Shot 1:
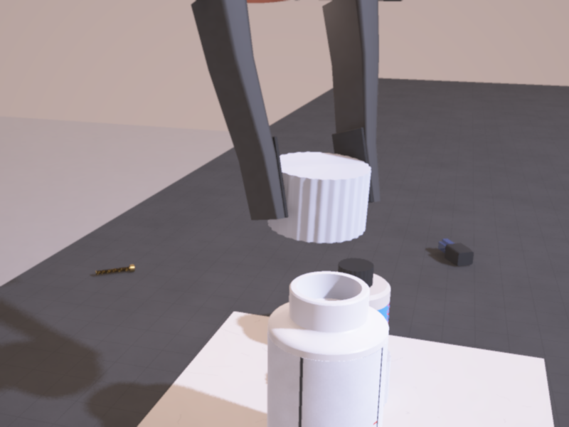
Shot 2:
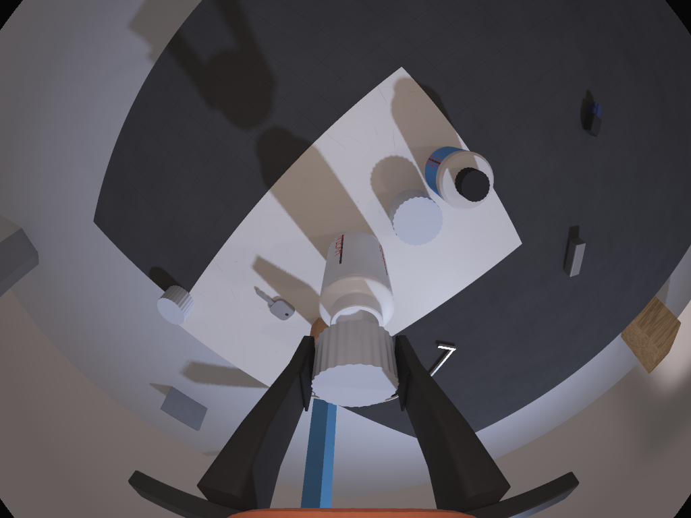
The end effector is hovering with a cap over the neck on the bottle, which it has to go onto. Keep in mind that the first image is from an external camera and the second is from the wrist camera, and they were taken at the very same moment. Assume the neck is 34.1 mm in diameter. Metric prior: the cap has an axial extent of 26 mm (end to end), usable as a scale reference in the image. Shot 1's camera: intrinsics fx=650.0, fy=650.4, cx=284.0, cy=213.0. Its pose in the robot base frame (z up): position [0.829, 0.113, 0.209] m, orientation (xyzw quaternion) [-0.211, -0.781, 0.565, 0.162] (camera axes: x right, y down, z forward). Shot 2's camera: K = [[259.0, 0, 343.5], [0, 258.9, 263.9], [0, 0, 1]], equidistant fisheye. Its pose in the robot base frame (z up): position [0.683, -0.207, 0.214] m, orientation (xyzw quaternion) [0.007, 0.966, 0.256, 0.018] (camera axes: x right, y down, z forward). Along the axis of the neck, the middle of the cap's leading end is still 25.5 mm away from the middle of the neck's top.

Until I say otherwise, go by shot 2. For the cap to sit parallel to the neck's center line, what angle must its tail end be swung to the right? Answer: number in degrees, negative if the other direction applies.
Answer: -1

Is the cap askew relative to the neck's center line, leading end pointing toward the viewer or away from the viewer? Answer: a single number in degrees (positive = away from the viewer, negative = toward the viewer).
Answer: -3

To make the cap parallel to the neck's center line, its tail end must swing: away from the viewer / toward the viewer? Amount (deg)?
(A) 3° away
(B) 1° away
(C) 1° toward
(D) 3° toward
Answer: D

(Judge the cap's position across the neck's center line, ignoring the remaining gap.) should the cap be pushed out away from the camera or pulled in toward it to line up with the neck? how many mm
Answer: pushed out away from the camera, 9 mm

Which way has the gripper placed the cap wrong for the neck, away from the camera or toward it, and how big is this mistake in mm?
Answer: Toward the camera, 9 mm.
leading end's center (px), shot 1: (316, 224)
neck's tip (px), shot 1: (329, 286)
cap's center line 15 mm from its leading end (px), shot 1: (318, 190)
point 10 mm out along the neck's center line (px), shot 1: (330, 264)
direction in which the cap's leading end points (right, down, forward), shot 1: [-0.05, 0.94, 0.34]
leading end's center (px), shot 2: (354, 346)
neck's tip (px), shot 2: (356, 326)
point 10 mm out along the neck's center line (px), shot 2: (357, 337)
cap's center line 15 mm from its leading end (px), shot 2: (354, 369)
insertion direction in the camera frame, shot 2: [0.03, -0.50, 0.87]
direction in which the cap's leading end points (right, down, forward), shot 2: [0.02, -0.54, 0.84]
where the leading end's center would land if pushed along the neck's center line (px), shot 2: (354, 315)
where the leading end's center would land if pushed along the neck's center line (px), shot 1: (314, 279)
